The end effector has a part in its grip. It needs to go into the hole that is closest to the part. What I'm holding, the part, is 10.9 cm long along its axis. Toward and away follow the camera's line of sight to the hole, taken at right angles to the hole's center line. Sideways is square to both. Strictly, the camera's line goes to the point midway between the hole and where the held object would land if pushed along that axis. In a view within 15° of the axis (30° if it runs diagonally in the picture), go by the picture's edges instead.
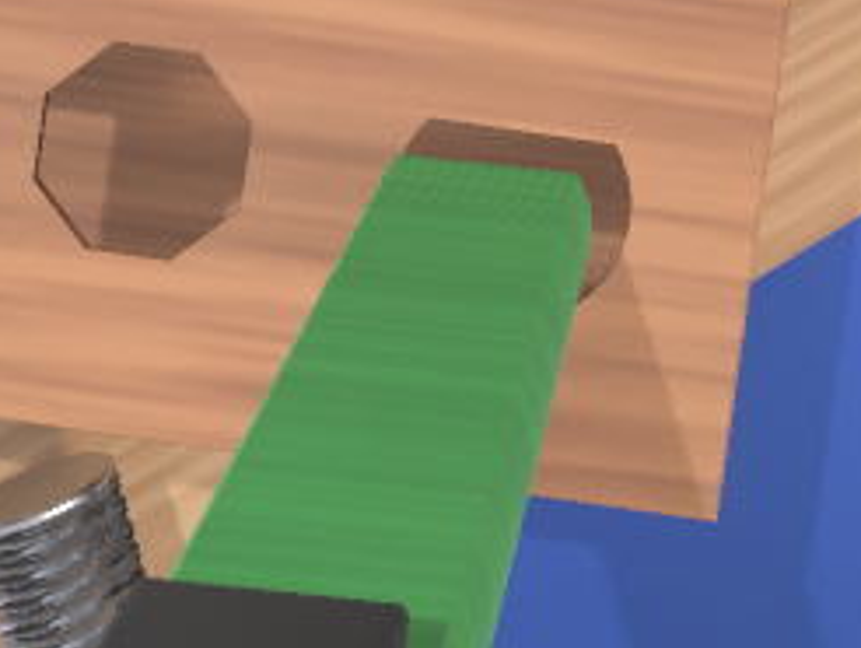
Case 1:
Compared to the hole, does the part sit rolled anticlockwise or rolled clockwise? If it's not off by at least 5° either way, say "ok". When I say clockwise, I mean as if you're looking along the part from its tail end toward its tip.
ok
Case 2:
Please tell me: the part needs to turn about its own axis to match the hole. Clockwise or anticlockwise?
clockwise
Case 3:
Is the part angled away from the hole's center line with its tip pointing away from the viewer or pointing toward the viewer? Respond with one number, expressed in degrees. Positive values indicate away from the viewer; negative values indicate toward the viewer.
-5
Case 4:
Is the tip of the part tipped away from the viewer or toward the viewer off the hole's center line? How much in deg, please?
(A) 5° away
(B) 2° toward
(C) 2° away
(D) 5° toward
D
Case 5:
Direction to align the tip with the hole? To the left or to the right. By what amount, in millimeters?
2.2 mm right
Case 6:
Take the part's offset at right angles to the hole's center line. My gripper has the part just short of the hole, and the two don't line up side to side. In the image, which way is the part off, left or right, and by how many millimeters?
Left, 2.2 mm
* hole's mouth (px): [511, 204]
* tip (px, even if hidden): [482, 222]
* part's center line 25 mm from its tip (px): [443, 324]
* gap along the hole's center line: 7.9 mm
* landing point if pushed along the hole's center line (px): [492, 200]
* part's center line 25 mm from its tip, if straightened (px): [447, 303]
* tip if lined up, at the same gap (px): [502, 226]
